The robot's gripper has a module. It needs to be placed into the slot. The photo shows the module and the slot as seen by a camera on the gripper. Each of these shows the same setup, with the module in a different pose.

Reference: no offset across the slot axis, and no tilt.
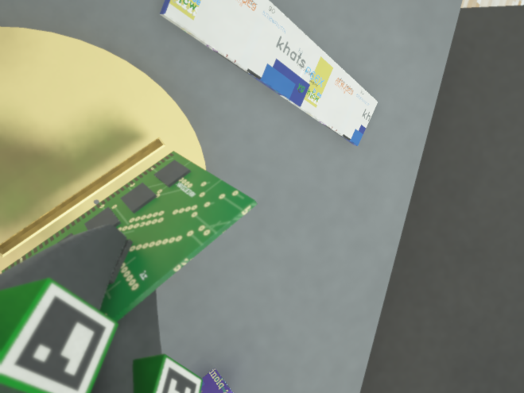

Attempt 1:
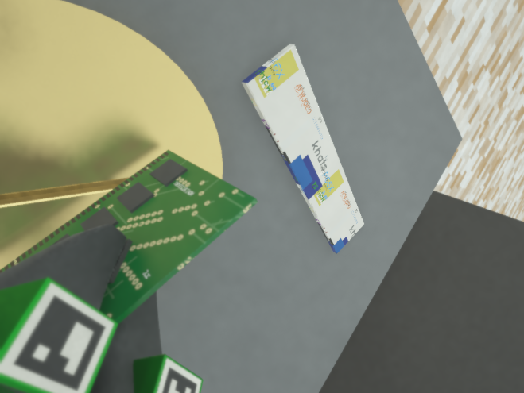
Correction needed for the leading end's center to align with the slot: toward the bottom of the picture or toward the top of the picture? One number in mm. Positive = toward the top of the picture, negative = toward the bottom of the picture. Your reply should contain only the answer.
4
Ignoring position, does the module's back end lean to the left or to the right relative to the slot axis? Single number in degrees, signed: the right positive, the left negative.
2
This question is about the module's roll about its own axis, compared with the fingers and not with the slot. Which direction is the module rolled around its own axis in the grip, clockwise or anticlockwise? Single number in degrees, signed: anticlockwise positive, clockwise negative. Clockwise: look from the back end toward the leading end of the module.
0
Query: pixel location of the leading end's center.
[91, 206]
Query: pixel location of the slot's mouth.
[99, 186]
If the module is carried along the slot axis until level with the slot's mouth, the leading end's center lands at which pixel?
[87, 201]
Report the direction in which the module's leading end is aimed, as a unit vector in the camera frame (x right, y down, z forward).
[-0.69, -0.37, 0.62]
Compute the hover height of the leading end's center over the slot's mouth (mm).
6

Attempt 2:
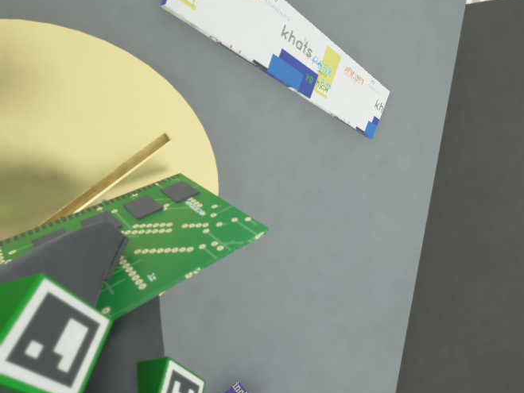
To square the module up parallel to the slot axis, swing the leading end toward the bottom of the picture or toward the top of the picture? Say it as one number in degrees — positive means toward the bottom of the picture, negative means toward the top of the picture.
6
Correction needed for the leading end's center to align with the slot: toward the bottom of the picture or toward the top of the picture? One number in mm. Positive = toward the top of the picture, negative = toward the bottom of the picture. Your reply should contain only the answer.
4
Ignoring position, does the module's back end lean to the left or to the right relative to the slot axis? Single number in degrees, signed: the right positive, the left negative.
5
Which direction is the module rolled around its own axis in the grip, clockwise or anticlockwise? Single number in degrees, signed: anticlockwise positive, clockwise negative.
-17
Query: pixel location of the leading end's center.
[91, 208]
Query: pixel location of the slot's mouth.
[94, 192]
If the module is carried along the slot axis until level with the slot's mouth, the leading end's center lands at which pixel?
[87, 202]
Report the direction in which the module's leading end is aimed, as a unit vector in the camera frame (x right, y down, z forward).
[-0.70, -0.38, 0.61]
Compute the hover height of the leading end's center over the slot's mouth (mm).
9

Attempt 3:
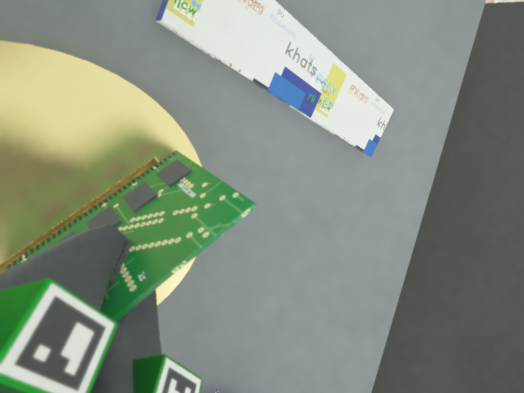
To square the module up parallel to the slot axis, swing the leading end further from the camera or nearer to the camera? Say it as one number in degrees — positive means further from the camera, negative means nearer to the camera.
0
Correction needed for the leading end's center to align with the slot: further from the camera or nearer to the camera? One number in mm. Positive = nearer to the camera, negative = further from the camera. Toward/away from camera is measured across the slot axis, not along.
-3
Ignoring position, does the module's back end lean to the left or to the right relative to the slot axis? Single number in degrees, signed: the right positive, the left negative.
0
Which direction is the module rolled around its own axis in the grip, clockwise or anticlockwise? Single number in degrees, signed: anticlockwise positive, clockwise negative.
0
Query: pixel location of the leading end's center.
[98, 205]
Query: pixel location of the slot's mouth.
[74, 219]
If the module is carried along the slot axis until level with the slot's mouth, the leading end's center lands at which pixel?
[98, 204]
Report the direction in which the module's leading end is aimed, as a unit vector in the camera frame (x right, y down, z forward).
[-0.64, -0.40, 0.66]
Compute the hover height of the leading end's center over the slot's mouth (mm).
1
